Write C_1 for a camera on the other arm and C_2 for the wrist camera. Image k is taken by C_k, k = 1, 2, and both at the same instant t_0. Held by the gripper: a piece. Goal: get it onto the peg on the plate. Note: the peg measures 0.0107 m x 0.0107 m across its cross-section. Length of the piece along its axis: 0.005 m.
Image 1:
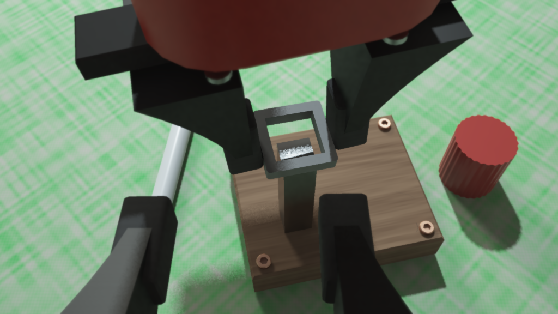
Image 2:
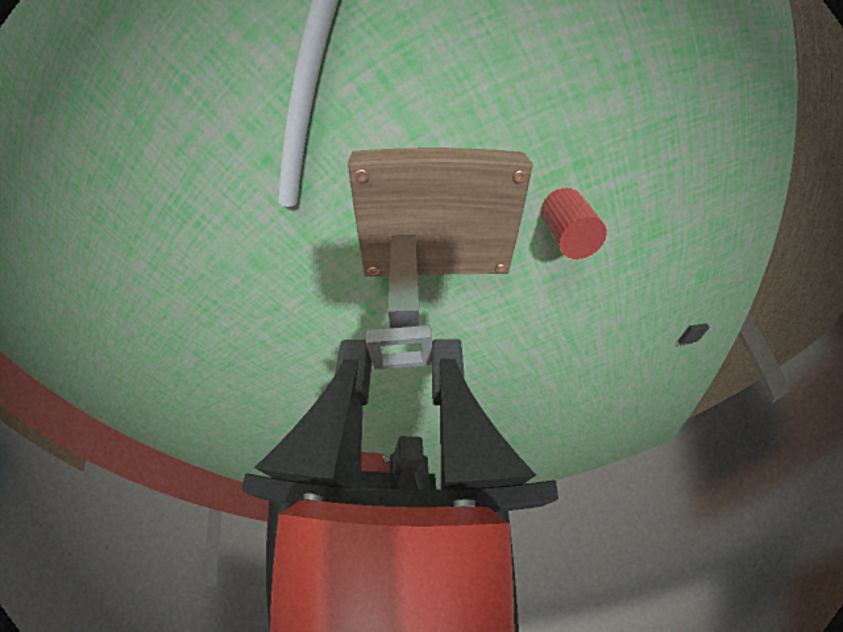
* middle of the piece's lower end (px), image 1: [293, 142]
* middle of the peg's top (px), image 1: [296, 154]
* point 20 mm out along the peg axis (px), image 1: [297, 114]
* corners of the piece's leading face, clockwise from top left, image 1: [251, 119], [317, 108], [336, 167], [266, 180]
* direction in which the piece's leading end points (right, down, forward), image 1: [-0.06, 0.46, 0.89]
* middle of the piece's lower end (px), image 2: [400, 343]
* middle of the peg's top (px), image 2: [404, 320]
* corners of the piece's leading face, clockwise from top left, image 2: [365, 330], [430, 324], [430, 353], [374, 358]
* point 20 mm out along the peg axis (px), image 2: [404, 368]
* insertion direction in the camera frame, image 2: [-0.04, -0.76, 0.65]
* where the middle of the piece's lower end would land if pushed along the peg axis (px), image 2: [400, 323]
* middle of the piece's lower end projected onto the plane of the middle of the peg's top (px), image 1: [293, 158]
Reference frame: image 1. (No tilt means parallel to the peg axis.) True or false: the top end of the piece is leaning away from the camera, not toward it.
False
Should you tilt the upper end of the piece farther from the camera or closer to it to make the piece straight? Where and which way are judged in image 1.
farther
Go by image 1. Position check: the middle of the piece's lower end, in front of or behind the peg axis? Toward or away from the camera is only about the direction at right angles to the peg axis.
in front
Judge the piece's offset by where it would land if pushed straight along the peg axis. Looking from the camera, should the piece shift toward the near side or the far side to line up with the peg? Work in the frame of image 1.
Far side
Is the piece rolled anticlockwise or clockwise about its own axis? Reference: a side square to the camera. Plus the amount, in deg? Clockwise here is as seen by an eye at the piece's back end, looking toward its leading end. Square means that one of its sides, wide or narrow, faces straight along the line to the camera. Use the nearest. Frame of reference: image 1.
22.7° anticlockwise
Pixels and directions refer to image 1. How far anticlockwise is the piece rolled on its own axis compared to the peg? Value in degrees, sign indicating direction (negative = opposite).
+1.4
